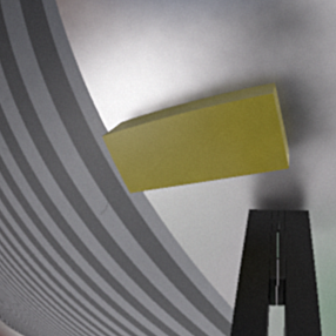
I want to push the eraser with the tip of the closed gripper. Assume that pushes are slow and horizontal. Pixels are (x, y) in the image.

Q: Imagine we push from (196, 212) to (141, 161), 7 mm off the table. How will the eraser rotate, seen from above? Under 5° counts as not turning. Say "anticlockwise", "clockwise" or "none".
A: clockwise
